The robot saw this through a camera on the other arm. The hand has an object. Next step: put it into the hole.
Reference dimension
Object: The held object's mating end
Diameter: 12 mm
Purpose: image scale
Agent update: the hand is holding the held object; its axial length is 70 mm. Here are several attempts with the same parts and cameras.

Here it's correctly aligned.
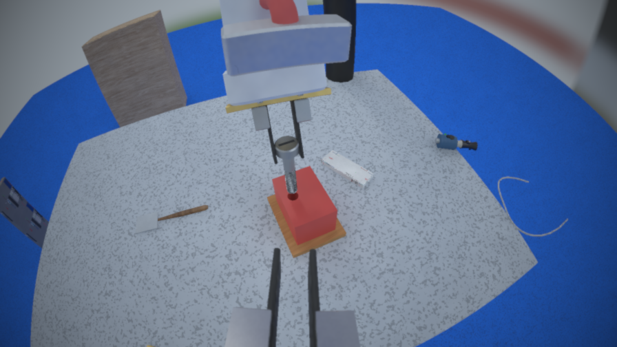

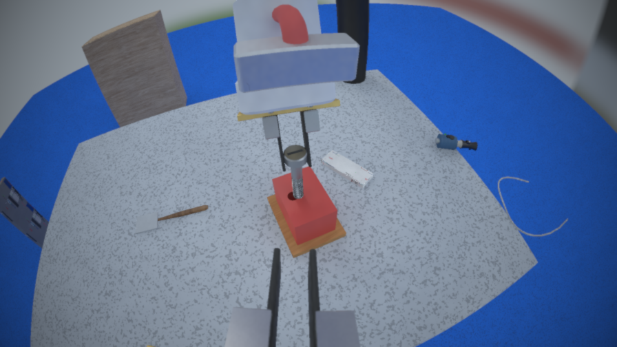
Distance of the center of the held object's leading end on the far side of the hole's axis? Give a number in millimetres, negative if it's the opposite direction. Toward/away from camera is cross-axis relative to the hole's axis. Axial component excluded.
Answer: +0.4
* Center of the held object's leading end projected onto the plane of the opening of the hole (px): (298, 195)
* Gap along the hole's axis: 0.3 mm

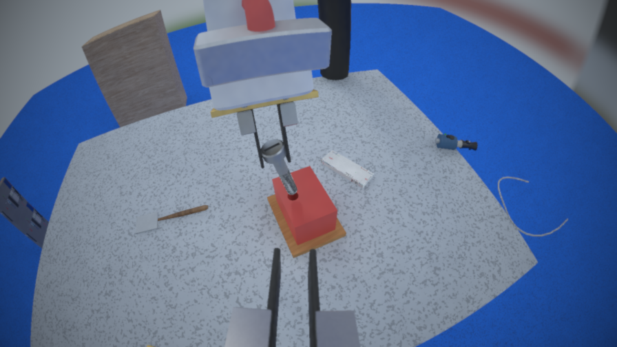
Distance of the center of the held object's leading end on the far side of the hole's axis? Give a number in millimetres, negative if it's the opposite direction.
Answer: -2.8
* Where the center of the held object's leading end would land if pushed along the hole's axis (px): (293, 197)
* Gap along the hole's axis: 14.0 mm

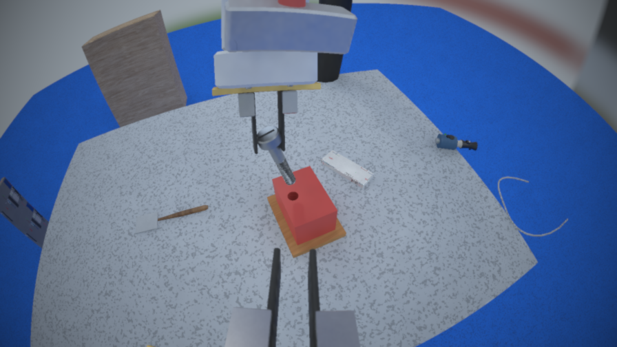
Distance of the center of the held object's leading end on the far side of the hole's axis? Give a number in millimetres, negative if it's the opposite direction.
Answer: +2.3
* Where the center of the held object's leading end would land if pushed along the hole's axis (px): (292, 194)
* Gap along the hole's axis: 24.4 mm

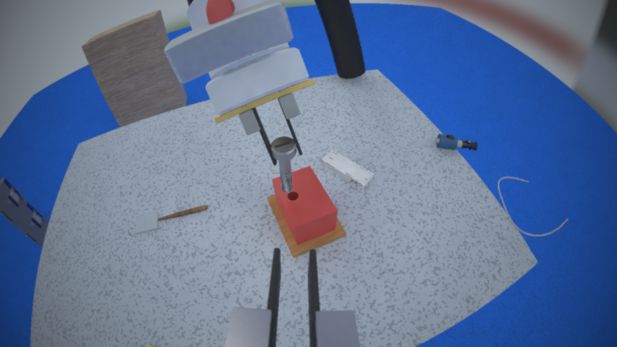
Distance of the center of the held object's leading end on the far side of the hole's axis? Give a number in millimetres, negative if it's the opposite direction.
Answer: -0.5
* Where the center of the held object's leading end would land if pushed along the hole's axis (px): (288, 197)
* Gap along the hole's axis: 15.7 mm

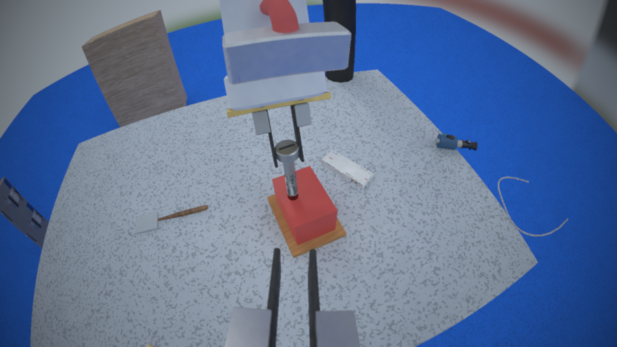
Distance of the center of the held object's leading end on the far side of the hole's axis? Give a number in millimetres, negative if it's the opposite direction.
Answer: -0.3
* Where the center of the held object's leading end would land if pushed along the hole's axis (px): (293, 196)
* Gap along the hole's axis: 7.4 mm

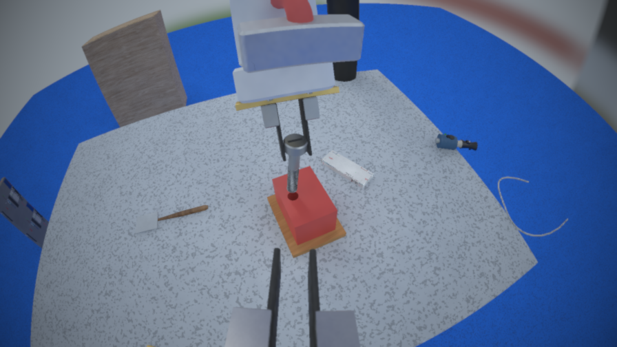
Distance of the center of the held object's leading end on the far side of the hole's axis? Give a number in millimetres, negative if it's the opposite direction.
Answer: +1.5
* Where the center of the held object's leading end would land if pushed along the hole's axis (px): (292, 194)
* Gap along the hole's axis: 11.4 mm

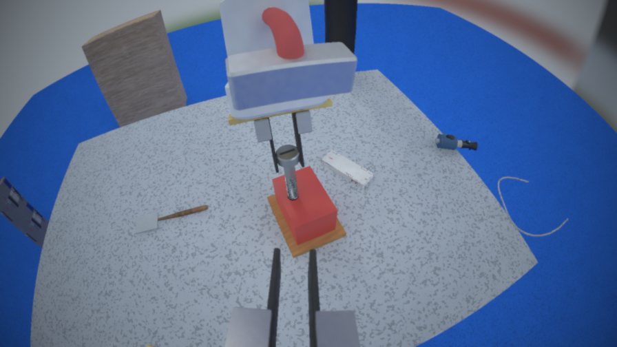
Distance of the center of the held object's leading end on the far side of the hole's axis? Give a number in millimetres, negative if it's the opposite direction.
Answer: +0.2
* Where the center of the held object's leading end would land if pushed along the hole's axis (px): (293, 195)
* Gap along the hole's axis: 0.5 mm
